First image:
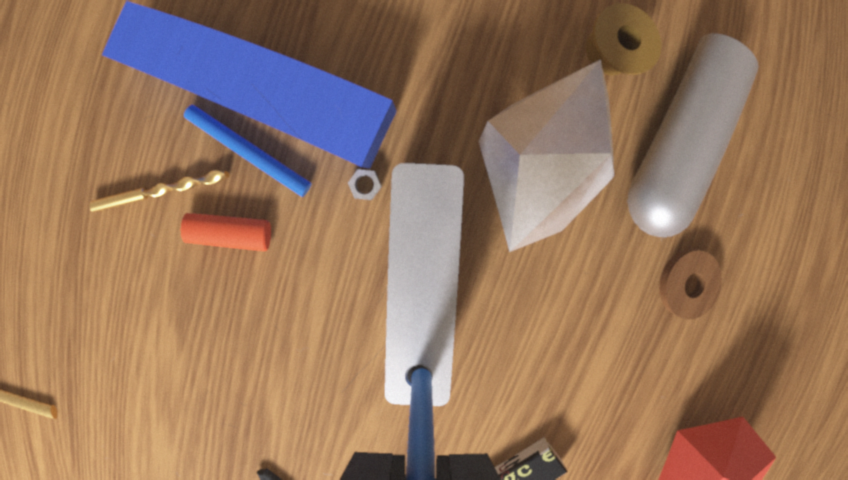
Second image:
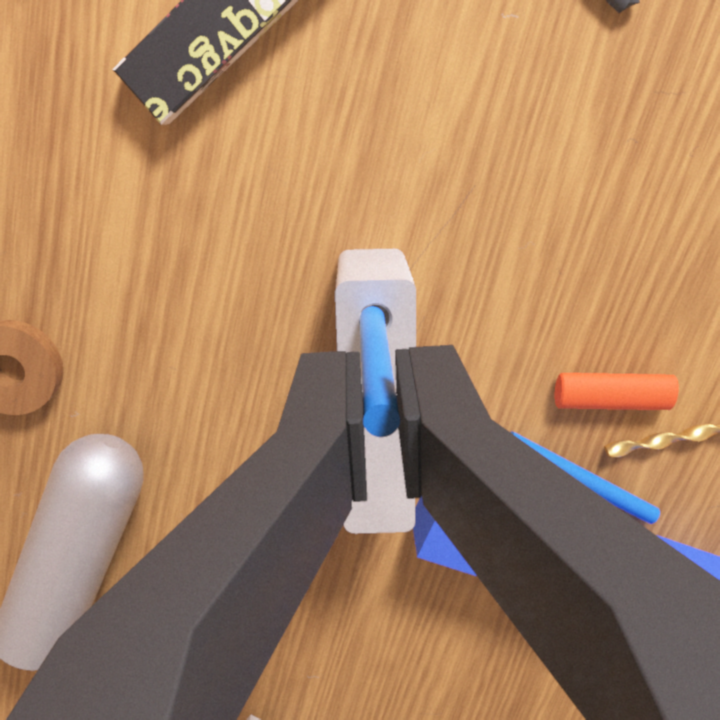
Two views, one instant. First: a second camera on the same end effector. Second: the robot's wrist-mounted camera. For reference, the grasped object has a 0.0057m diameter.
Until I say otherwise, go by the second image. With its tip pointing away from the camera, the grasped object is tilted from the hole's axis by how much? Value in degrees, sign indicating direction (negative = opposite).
0.0
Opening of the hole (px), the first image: (418, 376)
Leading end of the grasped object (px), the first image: (421, 377)
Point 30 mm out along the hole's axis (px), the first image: (417, 432)
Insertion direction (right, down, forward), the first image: [0.00, -0.14, 0.99]
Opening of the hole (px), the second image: (375, 319)
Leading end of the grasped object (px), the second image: (371, 318)
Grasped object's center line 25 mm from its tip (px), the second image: (375, 354)
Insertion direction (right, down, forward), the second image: [-0.01, -0.35, 0.94]
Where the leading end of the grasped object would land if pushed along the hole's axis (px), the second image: (371, 318)
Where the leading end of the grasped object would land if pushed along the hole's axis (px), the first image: (421, 377)

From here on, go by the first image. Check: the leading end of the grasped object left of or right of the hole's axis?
Right
